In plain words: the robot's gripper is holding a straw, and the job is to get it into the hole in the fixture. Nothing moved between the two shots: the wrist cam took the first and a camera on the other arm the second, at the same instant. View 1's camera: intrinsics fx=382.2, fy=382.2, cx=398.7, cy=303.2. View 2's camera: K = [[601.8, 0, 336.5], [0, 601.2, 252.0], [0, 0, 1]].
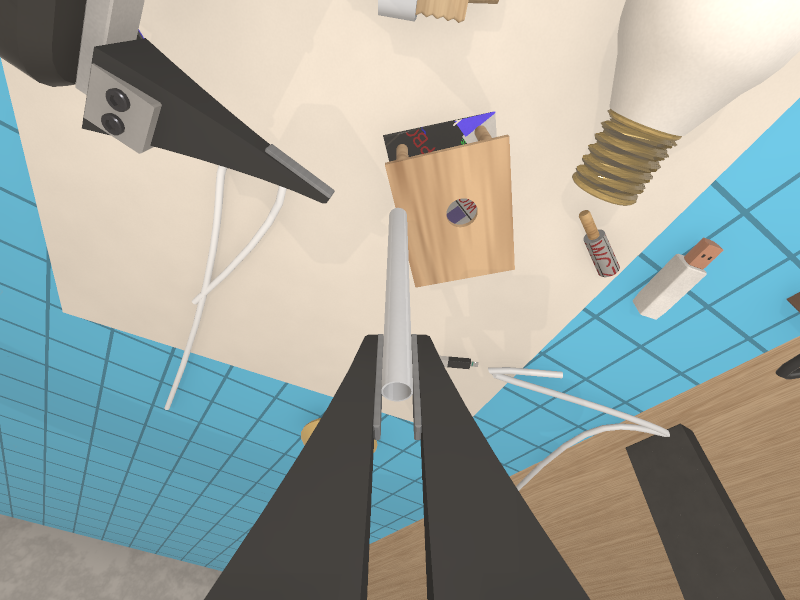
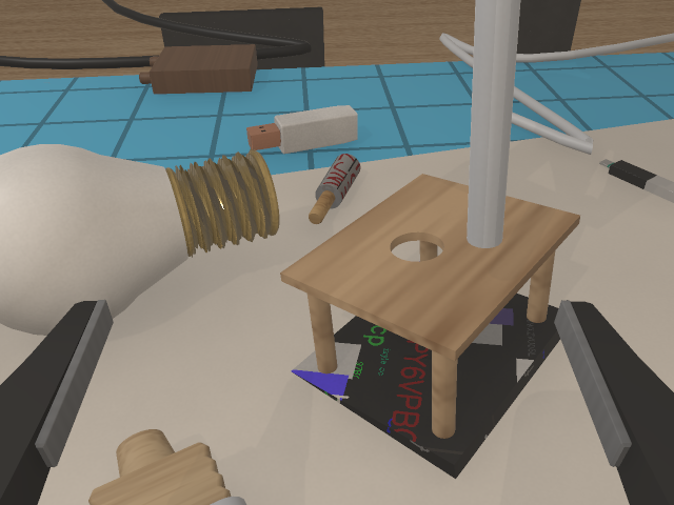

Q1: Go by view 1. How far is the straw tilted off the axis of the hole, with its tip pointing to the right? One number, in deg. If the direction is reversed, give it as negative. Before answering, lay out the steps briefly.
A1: Tip at (398, 216)
50 mm back along its center line: (397, 307)
If it were straight, that would be at (398, 308)
The difference has a component of 0.4 px to the left
At about 4.0 px/mm, that's 0.4 / 4.0 = 0.1 mm
Its rear end leans asin(0.1 / 50) = 0° that way
So: 0
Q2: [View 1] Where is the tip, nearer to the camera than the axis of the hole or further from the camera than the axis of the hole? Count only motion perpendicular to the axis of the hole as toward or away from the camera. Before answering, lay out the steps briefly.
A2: View 1: tip at (398, 216), hole at (462, 213)
View 2: tip at (484, 238), hole at (416, 246)
Let g be the gap along the axis, d the offset away from view 1's camera, and s the offset to the right in view 1
s ≈ -23.4 mm
In view 1 it looks -6.0 mm out along the axis: 0.46 g + 0.88 d + 0.14 s = -6.0
In view 2 it looks 1.2 mm out along the axis: 0.84 g + 0.44 d + 0.32 s = 1.2
Solving: g = 16.5 mm, d = -11.7 mm
So: Nearer
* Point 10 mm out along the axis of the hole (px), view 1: (465, 225)
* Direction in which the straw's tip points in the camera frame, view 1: [0.00, -0.63, 0.78]
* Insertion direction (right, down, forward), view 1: [0.00, -0.63, 0.77]
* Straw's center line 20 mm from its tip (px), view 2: (490, 134)
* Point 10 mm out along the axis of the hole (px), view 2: (416, 208)
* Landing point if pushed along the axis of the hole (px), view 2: (480, 310)
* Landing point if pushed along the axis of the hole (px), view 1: (398, 196)
